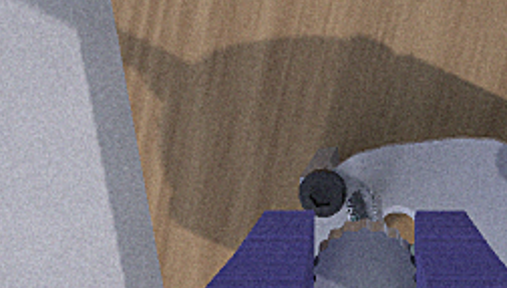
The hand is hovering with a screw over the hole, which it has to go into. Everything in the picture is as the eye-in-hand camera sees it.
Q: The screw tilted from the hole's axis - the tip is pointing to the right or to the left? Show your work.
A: Tip at (364, 204)
30 mm back along its center line: (364, 277)
If it were straight, that would be at (331, 279)
The difference has a component of 30.1 px to the right
At about 8.7 px/mm, that's 30.1 / 8.7 = 3.5 mm
Its back end leans asin(3.5 / 30) = 7° that way, so its tip points to the left
=> Left
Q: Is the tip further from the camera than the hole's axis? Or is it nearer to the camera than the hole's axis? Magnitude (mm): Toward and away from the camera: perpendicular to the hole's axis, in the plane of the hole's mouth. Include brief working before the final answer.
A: Tip at (364, 204), hole at (397, 233)
Gap along the axis ≈ 1.7 mm
Pushed straight in, it lands at (366, 200)
Its miss has a component of 19.0 px nearer to the camera
Scale that way ≈ 6.77 px/mm
Offset = 19.0 / 6.77 = 2.8 mm
=> Nearer, 2.8 mm
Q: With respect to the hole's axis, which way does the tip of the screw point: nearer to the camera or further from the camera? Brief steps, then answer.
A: If it were straight, the screw would be seen about 18° from end-on
It's seen about 16° from end-on
Its back end leans 18 - 16 = 2° nearer to the camera, so its tip points further from the camera
=> Further
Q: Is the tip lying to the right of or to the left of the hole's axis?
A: Left
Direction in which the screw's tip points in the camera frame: [0.00, -0.21, 0.98]
